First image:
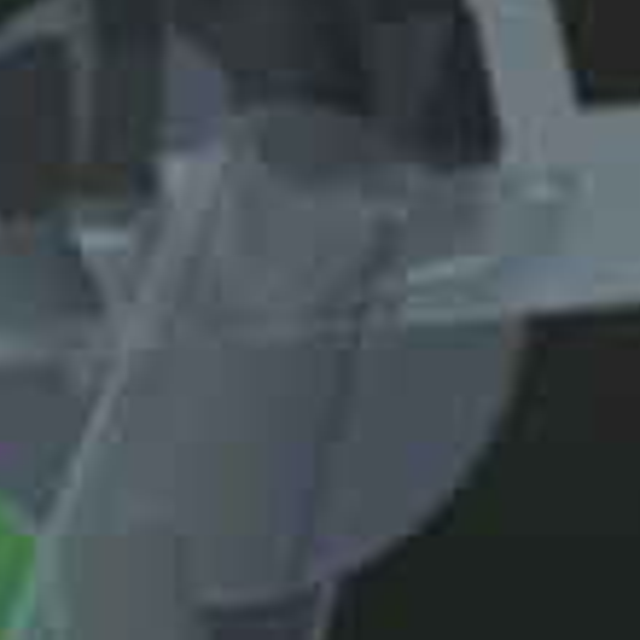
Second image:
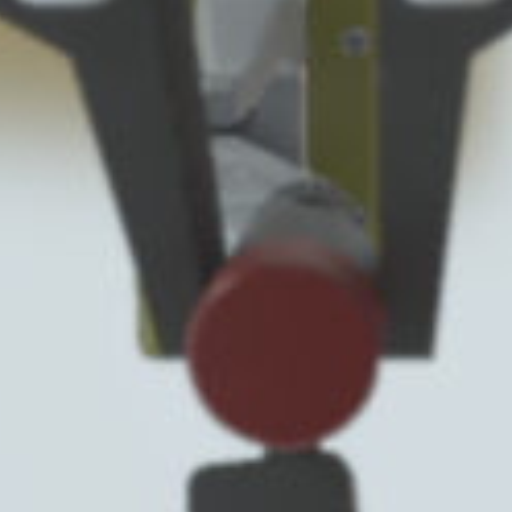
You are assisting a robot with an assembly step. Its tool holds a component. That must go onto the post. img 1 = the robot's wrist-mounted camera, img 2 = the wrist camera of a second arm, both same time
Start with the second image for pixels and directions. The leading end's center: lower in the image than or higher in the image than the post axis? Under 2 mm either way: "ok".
ok
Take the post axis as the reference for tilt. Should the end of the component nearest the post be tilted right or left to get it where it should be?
left
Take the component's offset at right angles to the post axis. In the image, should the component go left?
No
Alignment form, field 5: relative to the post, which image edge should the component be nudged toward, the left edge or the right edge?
Right edge
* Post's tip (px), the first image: [316, 141]
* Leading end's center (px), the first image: [307, 190]
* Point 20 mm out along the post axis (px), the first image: [382, 367]
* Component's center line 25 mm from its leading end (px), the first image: [209, 500]
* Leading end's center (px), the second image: [305, 238]
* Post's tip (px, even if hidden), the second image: [314, 244]
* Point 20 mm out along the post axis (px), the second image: [323, 212]
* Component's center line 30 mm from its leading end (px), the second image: [237, 195]
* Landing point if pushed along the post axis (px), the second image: [302, 247]
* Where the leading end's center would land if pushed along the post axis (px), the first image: [294, 140]
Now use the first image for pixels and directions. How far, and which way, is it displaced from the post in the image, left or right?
1.4 mm left
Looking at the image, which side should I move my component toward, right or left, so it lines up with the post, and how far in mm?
Right, 1.4 mm
